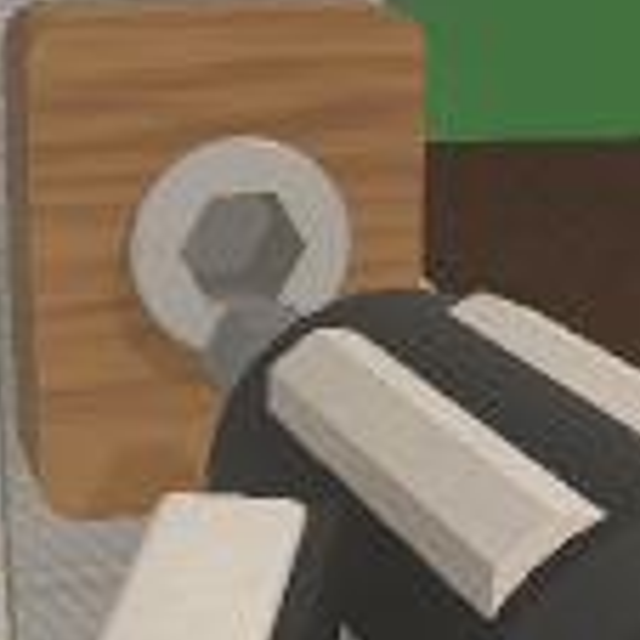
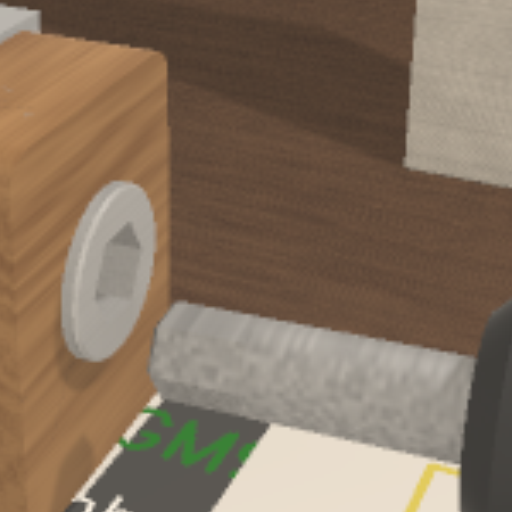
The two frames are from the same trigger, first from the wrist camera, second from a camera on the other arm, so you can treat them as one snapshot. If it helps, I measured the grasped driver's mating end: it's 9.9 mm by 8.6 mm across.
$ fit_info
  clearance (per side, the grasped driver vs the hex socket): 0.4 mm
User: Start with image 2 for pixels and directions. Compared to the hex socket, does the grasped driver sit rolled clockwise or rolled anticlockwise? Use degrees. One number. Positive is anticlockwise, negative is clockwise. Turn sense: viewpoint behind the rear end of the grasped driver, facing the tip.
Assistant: 1

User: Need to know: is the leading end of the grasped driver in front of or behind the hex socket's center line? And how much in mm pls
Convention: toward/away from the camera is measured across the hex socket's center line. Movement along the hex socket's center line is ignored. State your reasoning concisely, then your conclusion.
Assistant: Image 2: tip at (163,348), hex socket at (118,273)
Image 1: tip at (256,354), hex socket at (243,249)
Let g be the gap along the axis, d the offset away from image 2's camera, and s the offset downward in image 2
s ≈ 6.3 mm
In image 2 it looks 6.2 mm out along the axis: 0.92 g + 0.39 d - 0.01 s = 6.2
In image 1 it looks 6.6 mm out along the axis: 0.31 g + 0.93 d + 0.18 s = 6.6
Solving: g = 5.0 mm, d = 4.2 mm
=> 4.2 mm behind

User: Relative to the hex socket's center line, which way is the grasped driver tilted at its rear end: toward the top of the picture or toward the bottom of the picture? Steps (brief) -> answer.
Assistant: Tip at (163,348)
30 mm back along its center line: (459,409)
If it were straight, that would be at (457,421)
The difference has a component of 12.5 px toward the top of the picture
At about 10.92 px/mm, that's 12.5 / 10.92 = 1.1 mm
Its rear end leans asin(1.1 / 30) = 2° that way, so its tip points toward the bottom of the picture
=> up
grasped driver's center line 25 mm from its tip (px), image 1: (347,435)
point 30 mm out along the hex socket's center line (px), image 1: (341,341)
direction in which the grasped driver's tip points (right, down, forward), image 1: [-0.38, -0.36, 0.85]
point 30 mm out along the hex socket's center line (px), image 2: (410,339)
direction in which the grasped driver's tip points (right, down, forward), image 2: [-0.92, -0.12, 0.37]
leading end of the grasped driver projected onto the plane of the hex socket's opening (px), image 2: (119,337)
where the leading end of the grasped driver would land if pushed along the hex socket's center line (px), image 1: (242,339)

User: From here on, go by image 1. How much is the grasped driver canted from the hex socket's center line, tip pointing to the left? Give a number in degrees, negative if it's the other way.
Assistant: 1

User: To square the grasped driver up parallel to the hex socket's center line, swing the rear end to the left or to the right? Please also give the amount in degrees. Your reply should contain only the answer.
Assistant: 1° left

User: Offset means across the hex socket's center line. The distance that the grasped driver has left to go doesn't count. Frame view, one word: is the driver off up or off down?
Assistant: down

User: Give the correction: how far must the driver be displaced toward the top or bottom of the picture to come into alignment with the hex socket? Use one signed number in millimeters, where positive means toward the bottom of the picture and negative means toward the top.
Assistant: -7.5 mm
